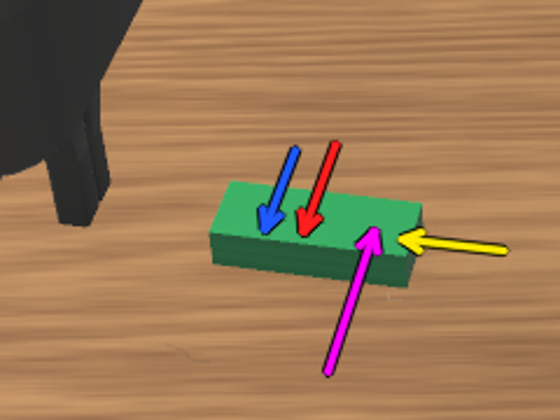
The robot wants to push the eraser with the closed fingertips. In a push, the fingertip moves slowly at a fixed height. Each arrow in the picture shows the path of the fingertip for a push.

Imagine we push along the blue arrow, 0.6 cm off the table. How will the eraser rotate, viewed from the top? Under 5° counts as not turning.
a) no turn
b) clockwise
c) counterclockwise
c
